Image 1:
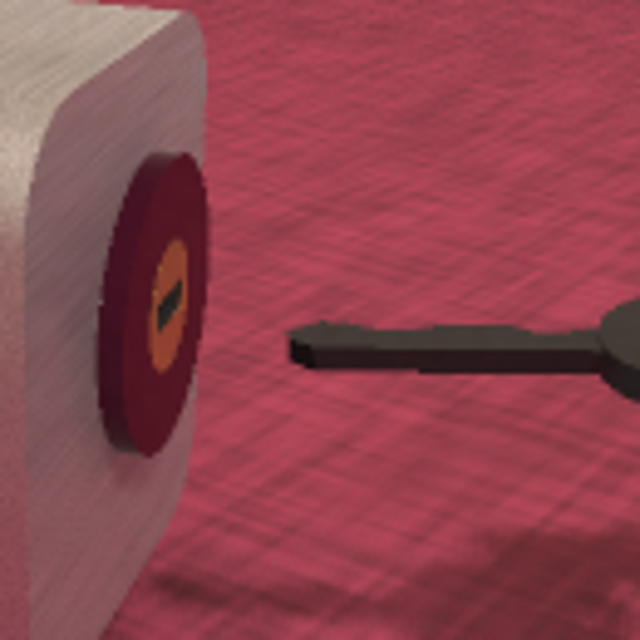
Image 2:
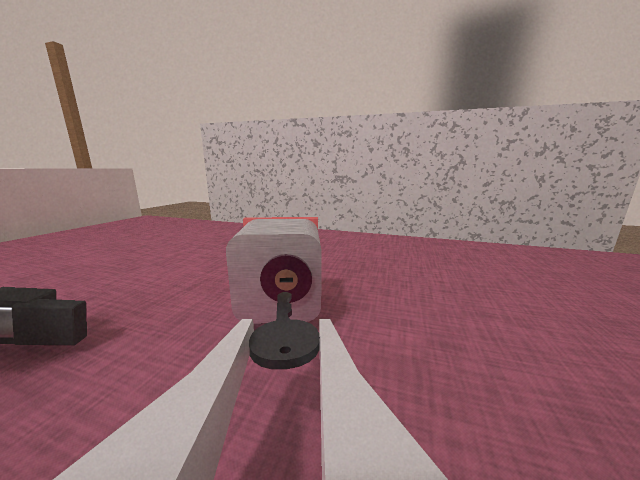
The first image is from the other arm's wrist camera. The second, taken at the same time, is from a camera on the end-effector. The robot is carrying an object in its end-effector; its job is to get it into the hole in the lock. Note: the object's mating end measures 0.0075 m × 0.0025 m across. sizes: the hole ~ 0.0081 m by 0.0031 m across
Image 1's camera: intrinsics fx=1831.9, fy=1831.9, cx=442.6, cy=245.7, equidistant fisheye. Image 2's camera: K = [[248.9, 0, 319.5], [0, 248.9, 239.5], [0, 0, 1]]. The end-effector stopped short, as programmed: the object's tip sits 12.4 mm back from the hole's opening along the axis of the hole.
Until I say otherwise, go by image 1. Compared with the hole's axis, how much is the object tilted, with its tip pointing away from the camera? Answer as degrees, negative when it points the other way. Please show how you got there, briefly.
If it were straight, the object would be seen about 79° from end-on
It's seen about 82° from end-on
Its rear end leans 82 - 79 = 3° further from the camera, so its tip points nearer to the camera
So: -3
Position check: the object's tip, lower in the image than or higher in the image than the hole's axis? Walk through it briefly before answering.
Tip at (288, 344), hole at (169, 305)
Gap along the axis ≈ 12.4 mm
Pushed straight in, it lands at (169, 329)
Its miss has a component of 23.5 px toward the bottom of the picture
Scale that way ≈ 9.94 px/mm
Offset = 23.5 / 9.94 = 2.4 mm
So: lower
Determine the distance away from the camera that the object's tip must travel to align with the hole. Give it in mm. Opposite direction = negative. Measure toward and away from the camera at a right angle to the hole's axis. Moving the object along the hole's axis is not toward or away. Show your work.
Image 1: tip at (288, 344), hole at (169, 305)
Image 2: tip at (284, 294), hole at (286, 280)
Let g be the gap along the axis, d the offset away from image 1's camera, and s the offset downward in image 1
s ≈ 2.4 mm
In image 1 it looks 12.3 mm out along the axis: 0.97 g + 0.26 d = 12.3
In image 2 it looks 0.6 mm across the axis (right is positive): 0.98 d - 0.2 s = 0.6
Solving: g = 12.4 mm, d = 1.1 mm
So: -1.1
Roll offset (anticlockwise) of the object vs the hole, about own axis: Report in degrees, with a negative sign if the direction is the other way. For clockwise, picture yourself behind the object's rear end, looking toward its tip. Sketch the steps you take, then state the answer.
Across its tip, its midline runs from (288, 333) to (289, 356)
Matched to the hole, that would run from (288, 333) to (289, 356)
So it's rolled about 0°
So: 0
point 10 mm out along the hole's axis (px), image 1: (265, 318)
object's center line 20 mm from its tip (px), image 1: (489, 347)
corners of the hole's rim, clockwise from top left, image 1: (181, 277), (180, 306), (157, 334), (158, 304)
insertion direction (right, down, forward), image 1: [-0.99, -0.12, 0.11]
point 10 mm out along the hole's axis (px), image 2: (284, 287)
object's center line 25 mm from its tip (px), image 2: (285, 316)
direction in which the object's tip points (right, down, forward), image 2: [-0.14, -0.19, 0.97]
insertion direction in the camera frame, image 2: [-0.05, -0.28, 0.96]
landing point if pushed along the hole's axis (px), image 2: (286, 284)
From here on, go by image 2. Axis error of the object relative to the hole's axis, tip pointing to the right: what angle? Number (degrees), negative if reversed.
-4
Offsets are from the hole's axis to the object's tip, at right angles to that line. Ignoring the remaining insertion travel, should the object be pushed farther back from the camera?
No.
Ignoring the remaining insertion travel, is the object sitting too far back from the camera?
Yes.
